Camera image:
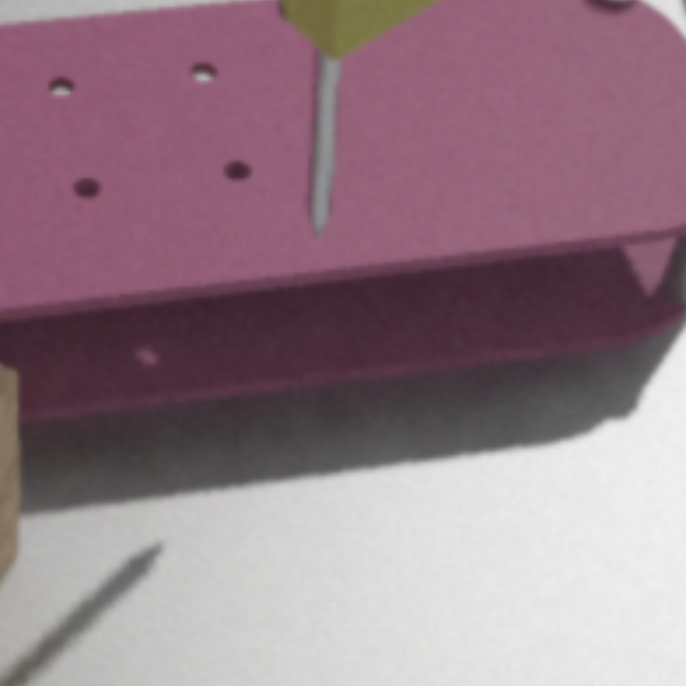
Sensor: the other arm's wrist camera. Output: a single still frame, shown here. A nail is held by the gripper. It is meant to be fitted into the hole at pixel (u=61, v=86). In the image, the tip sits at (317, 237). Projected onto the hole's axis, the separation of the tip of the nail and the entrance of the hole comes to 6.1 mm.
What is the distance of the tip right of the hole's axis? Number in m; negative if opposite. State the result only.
0.027
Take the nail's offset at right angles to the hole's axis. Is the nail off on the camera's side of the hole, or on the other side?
the camera's side
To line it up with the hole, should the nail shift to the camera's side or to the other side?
the other side
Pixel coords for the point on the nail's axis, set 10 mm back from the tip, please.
(322, 157)
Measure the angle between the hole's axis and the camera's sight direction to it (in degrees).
48.4
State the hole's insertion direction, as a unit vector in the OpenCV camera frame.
[-0.01, 0.69, 0.73]
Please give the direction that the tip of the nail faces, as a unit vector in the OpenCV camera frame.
[0.06, 0.73, 0.68]
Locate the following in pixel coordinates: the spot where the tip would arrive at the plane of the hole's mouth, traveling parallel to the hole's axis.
(310, 280)
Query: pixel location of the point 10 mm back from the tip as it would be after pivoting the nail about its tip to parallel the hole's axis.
(330, 161)
